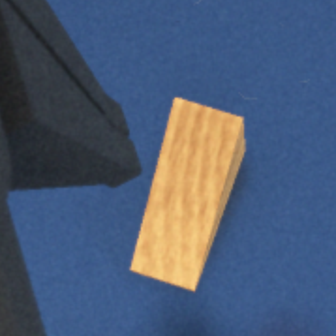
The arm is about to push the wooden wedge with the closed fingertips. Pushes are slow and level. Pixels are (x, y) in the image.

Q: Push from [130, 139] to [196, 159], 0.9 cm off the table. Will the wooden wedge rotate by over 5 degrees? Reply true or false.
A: true

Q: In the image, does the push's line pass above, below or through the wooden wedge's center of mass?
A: Above it

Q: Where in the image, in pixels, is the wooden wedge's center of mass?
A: [193, 181]

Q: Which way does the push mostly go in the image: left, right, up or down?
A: right
